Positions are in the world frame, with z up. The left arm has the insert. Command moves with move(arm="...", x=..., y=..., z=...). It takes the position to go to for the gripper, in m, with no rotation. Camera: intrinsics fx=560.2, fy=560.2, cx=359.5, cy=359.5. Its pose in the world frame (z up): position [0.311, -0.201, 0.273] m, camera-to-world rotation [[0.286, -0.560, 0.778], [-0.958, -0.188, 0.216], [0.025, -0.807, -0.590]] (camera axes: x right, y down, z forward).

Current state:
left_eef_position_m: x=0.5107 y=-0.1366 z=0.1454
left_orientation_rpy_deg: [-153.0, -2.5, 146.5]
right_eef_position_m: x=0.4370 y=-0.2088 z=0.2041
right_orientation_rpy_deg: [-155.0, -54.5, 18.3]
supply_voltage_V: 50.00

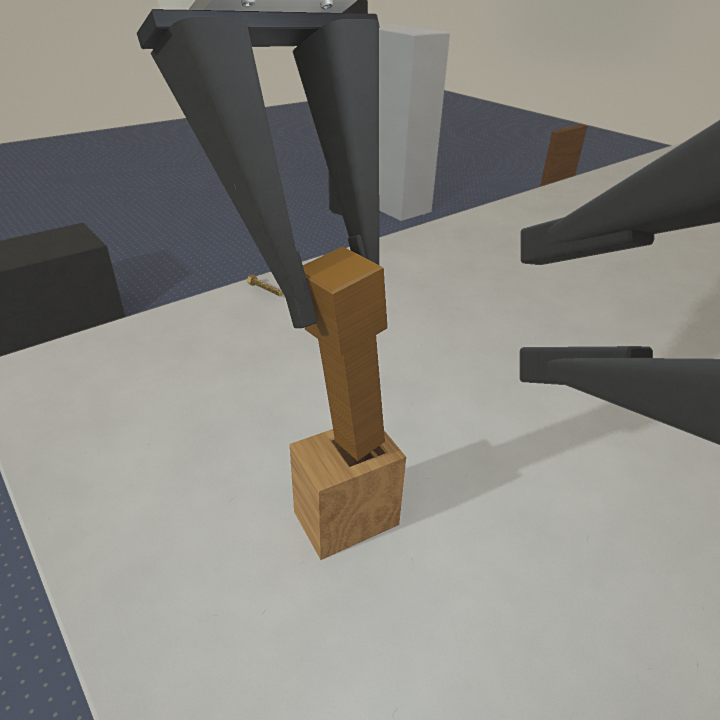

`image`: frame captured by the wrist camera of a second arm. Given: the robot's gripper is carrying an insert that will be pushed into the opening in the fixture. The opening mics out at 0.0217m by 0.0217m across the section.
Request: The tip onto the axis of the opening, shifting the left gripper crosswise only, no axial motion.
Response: move(arm="left", x=0.5112, y=-0.1355, z=0.1454)
